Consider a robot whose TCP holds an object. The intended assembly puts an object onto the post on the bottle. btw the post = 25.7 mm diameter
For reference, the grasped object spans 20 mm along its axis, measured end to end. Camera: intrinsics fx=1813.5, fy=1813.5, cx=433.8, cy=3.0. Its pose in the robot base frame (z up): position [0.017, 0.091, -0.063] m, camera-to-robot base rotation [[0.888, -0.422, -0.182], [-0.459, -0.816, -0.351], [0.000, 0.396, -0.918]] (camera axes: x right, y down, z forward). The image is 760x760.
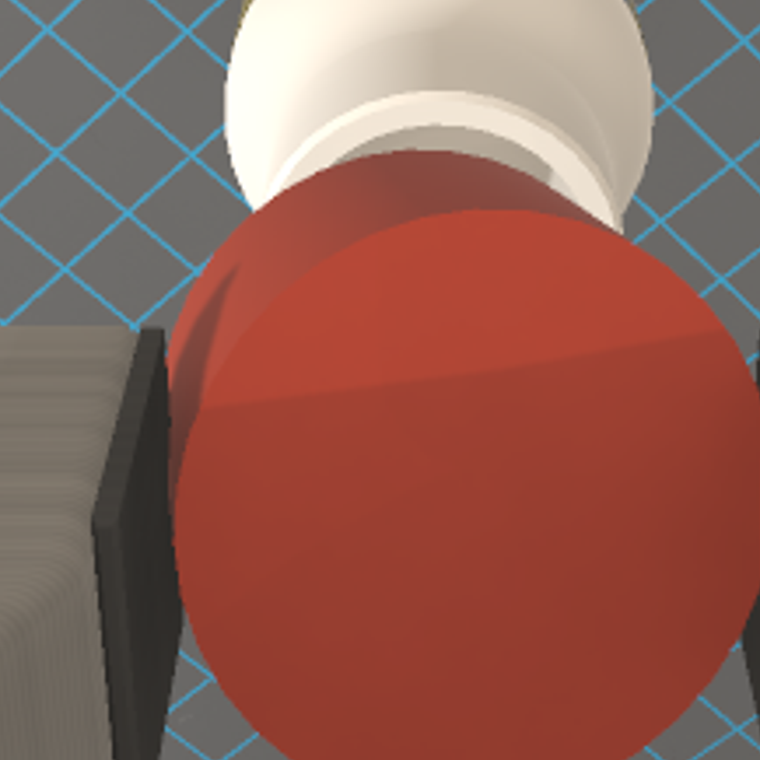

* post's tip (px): (439,260)
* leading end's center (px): (414,398)
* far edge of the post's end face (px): (438,408)
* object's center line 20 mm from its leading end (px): (483,511)
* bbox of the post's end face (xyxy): [262, 101, 616, 407]
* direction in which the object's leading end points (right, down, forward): [-0.18, -0.07, 0.98]
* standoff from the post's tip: 17 mm
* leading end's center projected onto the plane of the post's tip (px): (416,249)
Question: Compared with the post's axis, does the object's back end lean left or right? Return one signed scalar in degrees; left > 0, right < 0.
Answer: -10.3
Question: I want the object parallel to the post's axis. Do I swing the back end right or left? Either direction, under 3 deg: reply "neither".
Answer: left
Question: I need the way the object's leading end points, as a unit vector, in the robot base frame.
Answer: [-0.31, -0.21, -0.93]
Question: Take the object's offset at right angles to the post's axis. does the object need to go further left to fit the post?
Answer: no
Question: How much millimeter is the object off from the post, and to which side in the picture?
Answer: 2 mm to the left
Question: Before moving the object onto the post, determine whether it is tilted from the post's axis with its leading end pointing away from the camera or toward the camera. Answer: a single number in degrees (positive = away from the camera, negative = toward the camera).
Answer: 19.5
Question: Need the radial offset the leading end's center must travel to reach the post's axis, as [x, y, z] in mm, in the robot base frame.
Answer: [1.0, -1.5, 0.0]
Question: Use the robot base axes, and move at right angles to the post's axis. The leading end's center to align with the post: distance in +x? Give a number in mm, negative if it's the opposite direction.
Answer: 1
